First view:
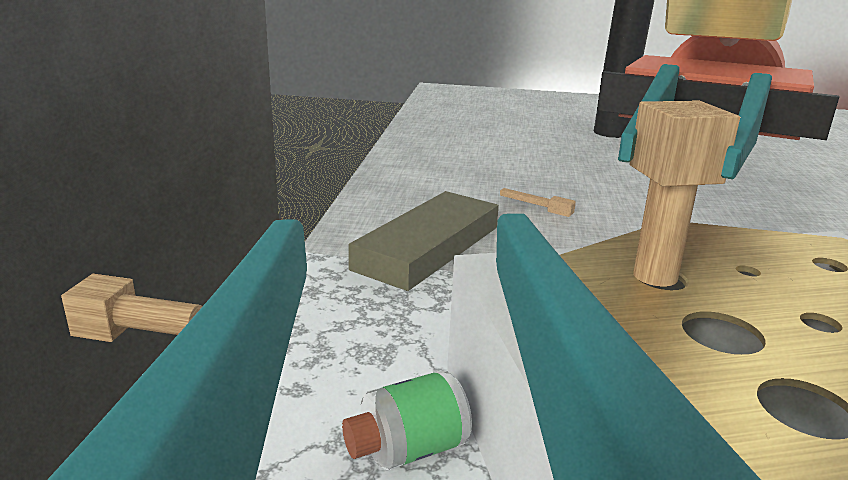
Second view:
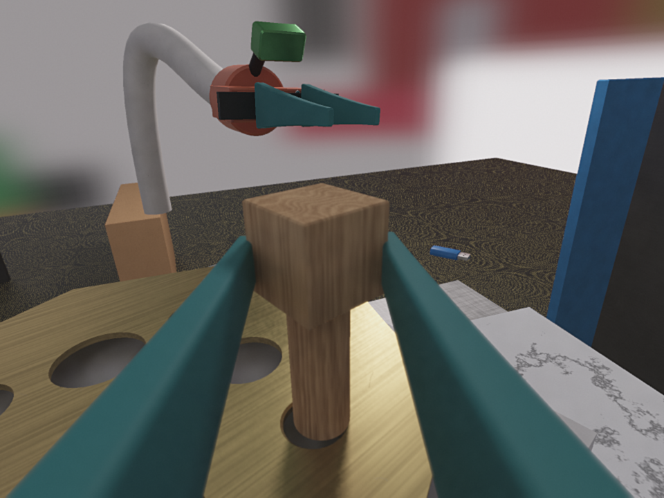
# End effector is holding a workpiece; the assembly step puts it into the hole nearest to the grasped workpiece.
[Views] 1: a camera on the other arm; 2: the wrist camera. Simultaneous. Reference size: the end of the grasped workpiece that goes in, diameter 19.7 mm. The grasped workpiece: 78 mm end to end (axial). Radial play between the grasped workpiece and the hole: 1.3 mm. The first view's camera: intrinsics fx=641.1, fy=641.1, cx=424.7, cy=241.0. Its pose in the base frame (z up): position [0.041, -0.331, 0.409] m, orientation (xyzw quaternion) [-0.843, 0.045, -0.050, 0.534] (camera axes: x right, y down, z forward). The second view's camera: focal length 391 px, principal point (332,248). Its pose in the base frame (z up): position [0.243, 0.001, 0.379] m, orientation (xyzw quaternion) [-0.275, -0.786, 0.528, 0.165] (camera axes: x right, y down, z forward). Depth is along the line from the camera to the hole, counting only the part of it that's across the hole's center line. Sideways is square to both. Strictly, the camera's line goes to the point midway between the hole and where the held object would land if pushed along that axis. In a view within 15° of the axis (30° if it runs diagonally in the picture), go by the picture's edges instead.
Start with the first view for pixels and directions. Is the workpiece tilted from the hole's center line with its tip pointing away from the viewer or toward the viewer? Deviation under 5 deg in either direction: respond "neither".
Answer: neither
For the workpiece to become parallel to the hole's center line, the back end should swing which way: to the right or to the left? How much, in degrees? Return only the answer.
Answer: right, 0.9 deg
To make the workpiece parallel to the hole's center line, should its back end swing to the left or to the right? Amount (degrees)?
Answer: right, 0.9 deg
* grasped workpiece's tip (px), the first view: (655,276)
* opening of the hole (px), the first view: (661,277)
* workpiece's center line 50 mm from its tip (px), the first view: (675,173)
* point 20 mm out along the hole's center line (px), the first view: (669,238)
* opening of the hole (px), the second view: (314,419)
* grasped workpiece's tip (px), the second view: (321,416)
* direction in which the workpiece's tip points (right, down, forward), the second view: [0.02, 0.92, 0.39]
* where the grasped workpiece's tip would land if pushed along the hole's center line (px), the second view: (321,417)
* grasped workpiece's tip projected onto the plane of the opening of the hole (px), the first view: (655,276)
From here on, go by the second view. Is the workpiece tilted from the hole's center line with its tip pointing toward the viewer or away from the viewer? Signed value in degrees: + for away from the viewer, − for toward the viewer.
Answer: 0.2
